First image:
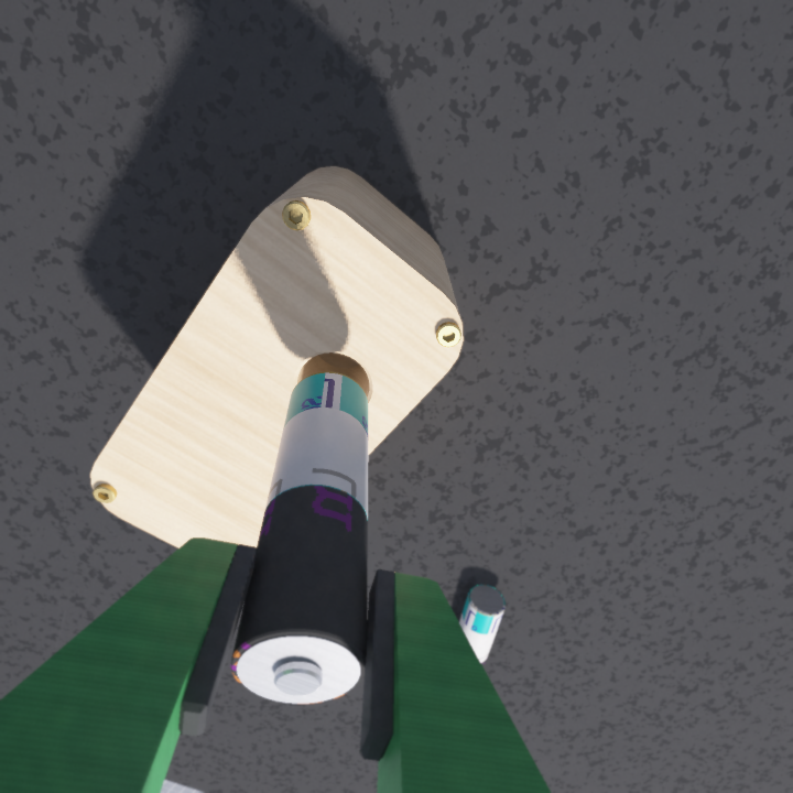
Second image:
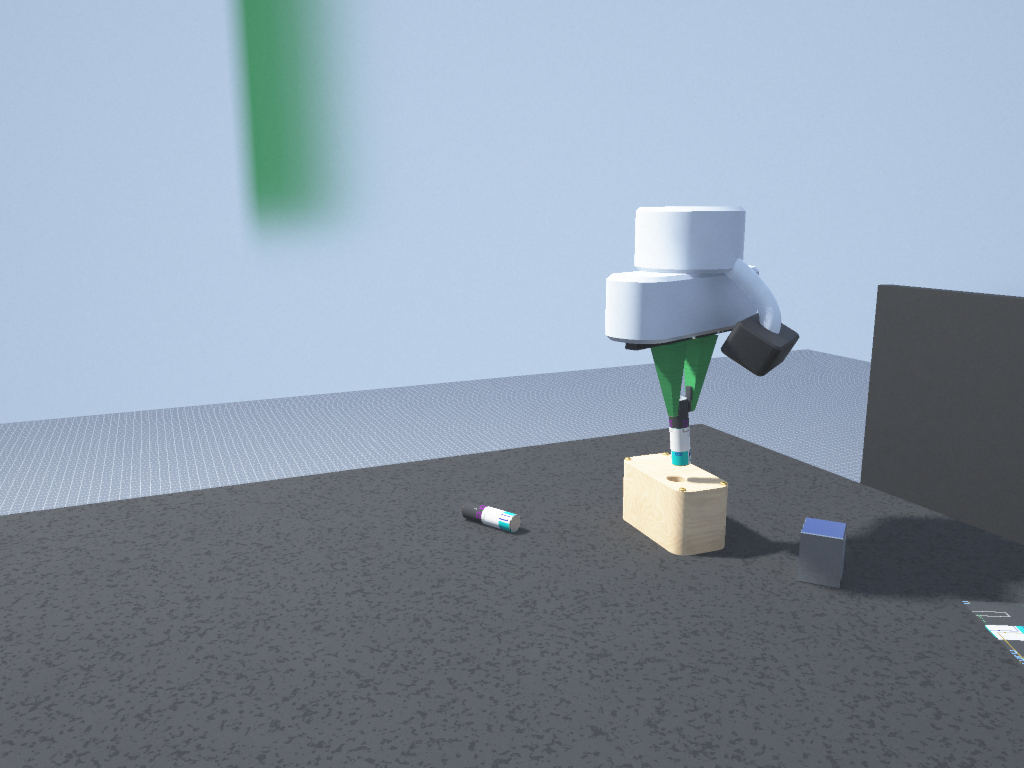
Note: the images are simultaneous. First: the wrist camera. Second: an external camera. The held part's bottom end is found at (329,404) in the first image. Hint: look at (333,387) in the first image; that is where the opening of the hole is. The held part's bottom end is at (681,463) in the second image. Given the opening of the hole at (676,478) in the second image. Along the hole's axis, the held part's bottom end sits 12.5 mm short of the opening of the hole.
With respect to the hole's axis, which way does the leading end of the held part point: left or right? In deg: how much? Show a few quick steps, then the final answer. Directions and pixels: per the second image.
Leading end at (681,463)
30 mm back along its center line: (679,424)
If it were straight, that would be at (682,424)
The difference has a component of 3.7 px left
At about 1.38 px/mm, that's 3.7 / 1.38 = 2.7 mm
Its rear end leans asin(2.7 / 30) = 5° that way, so its leading end points right
So: right, 5°
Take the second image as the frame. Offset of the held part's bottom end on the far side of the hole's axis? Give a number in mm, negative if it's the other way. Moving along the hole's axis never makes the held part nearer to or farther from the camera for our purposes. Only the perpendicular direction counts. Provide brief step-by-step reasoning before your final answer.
The second image: leading end at (681,463), hole at (676,478)
The first image: leading end at (329,404), hole at (333,387)
Let g be the gap along the axis, d the offset away from the second image's camera, and s the offset to the right in the second image
s ≈ 2.8 mm
In the second image it looks 11.4 mm out along the axis: 0.95 g + 0.31 d = 11.4
In the first image it looks 0.0 mm across the axis (right is positive): -0.85 d - 0.53 s = 0.0
Solving: g = 12.6 mm, d = -1.7 mm
So: -1.7
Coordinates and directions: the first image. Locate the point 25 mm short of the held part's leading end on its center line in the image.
(318,502)
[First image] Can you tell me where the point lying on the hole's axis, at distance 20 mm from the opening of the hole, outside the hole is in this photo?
(320,441)
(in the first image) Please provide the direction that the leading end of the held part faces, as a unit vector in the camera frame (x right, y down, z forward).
[-0.04, -0.56, 0.83]
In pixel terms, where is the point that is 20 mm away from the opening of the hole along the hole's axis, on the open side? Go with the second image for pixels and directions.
(677,453)
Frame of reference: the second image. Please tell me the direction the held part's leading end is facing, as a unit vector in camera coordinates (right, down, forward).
[0.10, 0.97, 0.20]
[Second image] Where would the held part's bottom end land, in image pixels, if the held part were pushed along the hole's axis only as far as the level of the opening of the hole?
(680,479)
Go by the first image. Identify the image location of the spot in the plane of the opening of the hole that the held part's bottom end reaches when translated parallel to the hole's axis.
(336,373)
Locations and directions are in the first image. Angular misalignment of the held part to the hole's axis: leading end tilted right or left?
left
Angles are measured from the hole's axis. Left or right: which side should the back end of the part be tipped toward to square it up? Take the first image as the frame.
Left
